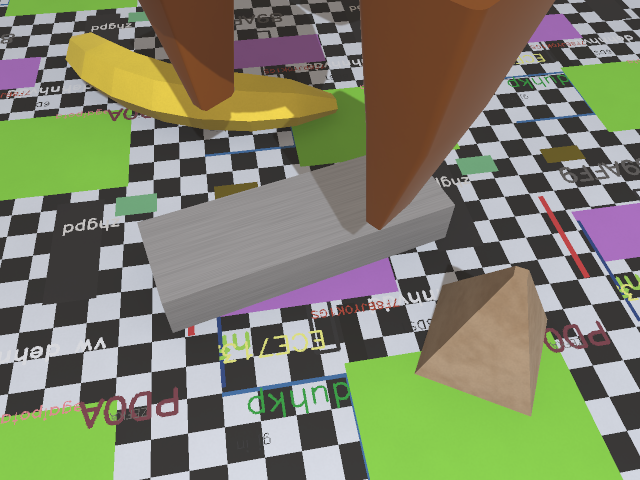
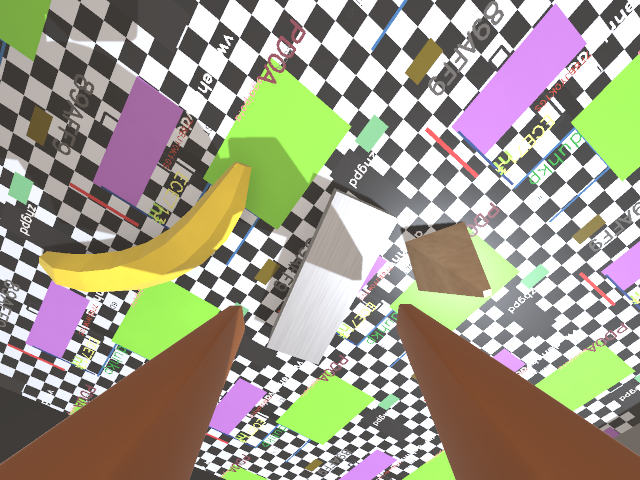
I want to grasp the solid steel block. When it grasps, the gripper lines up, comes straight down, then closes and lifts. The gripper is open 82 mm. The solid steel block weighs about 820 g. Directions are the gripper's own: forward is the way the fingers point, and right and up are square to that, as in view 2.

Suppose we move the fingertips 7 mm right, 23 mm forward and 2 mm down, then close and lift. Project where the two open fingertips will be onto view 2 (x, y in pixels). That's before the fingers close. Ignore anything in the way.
(267, 297) and (396, 296)

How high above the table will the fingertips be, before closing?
28 mm

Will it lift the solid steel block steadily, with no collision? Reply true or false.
false

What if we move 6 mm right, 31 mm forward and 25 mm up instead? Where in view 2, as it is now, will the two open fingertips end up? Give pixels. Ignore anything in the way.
(264, 253) and (394, 251)

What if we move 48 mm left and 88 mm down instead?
(185, 430) and (310, 429)

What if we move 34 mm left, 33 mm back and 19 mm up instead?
(114, 333) and (340, 331)

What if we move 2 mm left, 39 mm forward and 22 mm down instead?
(262, 309) and (374, 308)

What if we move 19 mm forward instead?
(253, 297) and (386, 295)

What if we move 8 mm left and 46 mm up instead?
(214, 234) and (389, 232)

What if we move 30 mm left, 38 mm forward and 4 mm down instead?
(218, 287) and (335, 286)
